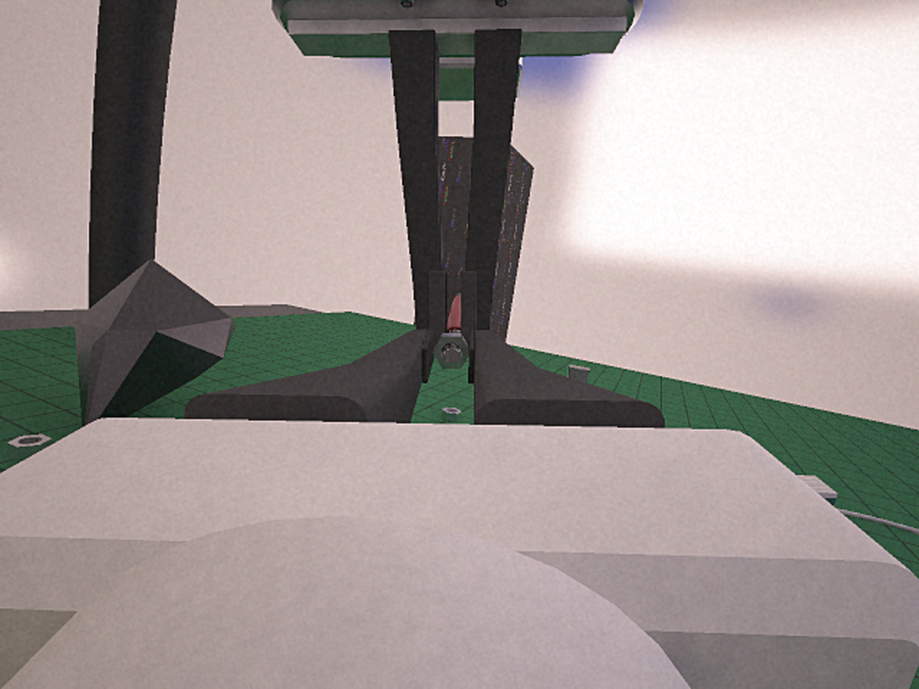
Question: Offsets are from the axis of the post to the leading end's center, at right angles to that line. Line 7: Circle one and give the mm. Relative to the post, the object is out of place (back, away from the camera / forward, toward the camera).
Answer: Forward, toward the camera, 4 mm
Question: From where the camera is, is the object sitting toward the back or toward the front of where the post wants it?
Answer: front
